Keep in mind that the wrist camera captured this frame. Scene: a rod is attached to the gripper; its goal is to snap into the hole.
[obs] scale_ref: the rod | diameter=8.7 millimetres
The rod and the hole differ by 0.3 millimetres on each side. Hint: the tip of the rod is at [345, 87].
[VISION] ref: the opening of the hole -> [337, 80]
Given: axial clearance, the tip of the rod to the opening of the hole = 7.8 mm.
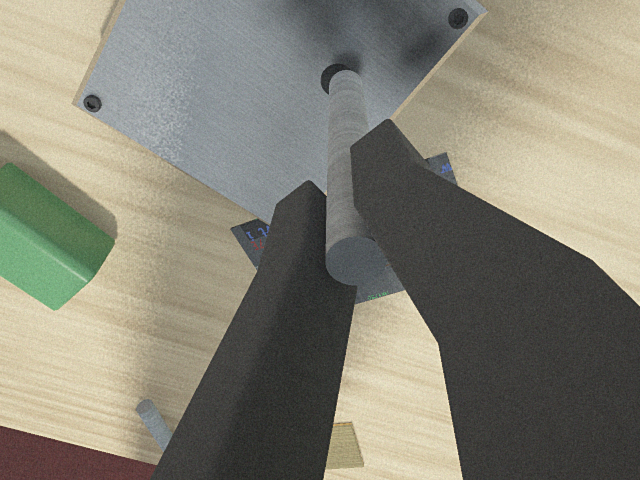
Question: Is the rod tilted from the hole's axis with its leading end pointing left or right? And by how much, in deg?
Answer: 2° left

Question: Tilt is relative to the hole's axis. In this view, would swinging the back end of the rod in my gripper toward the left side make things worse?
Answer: No

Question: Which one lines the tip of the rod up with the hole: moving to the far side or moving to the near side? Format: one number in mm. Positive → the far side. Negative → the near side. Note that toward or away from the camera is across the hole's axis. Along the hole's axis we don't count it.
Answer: 1.3

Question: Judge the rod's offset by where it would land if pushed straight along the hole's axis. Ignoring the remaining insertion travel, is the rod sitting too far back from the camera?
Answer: No.

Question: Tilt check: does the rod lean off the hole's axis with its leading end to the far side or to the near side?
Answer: far side
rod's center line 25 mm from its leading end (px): [348, 125]
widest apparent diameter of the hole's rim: 34 px
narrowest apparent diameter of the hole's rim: 33 px
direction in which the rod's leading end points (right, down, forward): [0.02, -0.57, 0.82]
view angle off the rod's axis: 19°
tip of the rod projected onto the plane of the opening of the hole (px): [346, 76]
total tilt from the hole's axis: 3°
